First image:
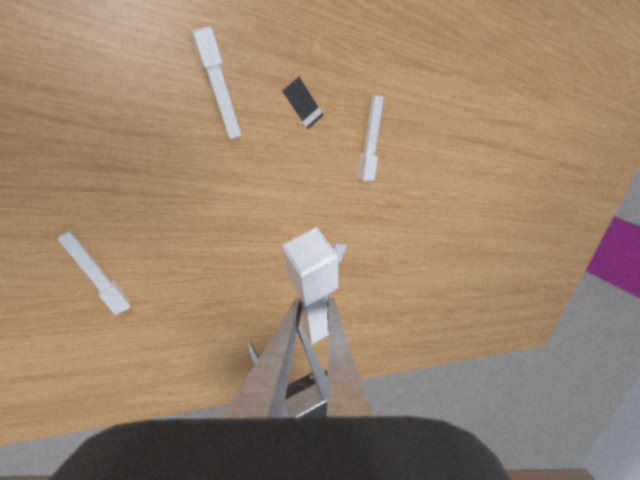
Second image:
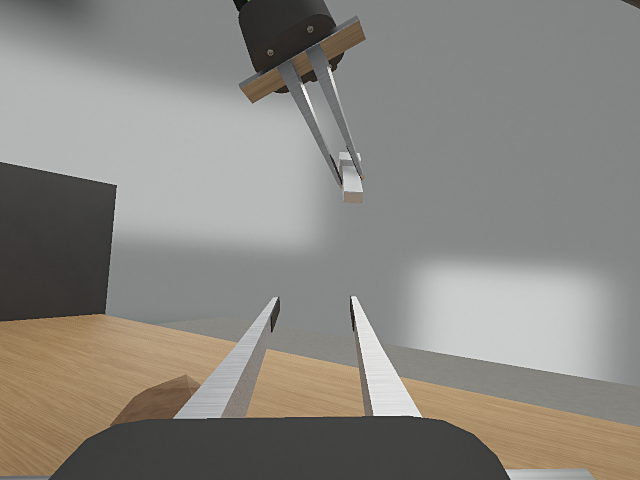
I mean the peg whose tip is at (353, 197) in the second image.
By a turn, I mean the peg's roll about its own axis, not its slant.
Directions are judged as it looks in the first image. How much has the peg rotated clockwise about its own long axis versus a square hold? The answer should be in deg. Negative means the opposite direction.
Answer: -31
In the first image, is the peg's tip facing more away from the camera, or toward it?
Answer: away
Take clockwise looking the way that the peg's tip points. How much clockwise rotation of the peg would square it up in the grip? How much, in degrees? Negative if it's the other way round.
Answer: +31
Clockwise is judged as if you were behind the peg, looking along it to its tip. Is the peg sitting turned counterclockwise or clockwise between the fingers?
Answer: counterclockwise
